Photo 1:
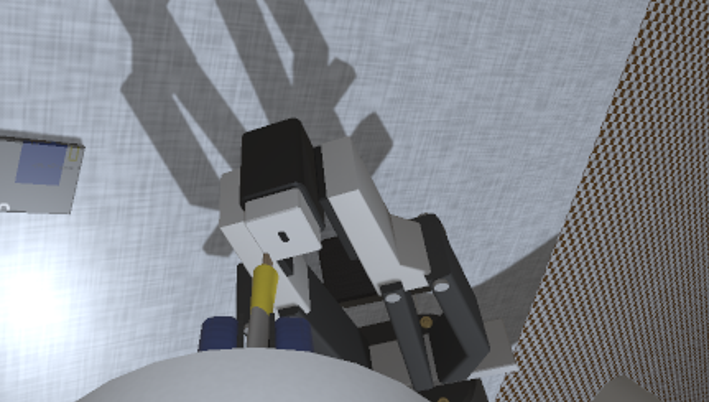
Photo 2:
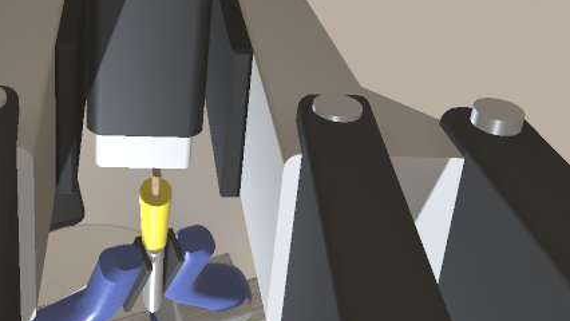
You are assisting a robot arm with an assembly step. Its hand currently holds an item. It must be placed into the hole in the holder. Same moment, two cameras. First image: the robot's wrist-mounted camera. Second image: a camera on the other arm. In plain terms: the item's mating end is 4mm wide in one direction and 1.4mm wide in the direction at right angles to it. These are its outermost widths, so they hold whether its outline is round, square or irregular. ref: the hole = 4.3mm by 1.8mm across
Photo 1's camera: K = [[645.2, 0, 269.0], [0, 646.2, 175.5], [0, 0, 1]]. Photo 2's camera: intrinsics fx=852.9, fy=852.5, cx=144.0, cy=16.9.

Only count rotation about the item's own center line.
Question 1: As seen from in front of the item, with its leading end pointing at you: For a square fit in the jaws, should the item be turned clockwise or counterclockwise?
Counterclockwise
